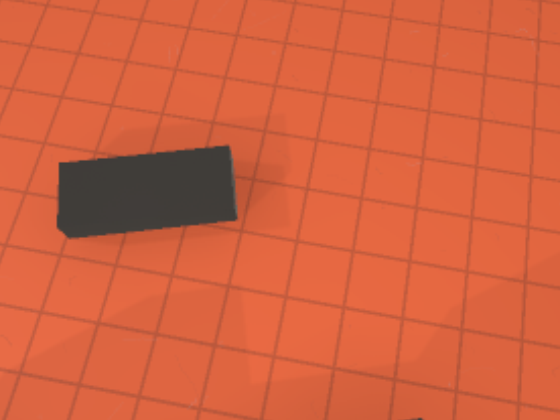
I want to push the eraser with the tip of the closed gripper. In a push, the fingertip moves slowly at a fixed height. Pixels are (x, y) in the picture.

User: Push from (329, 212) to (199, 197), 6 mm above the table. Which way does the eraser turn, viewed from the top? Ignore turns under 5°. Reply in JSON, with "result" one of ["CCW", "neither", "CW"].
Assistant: {"result": "neither"}
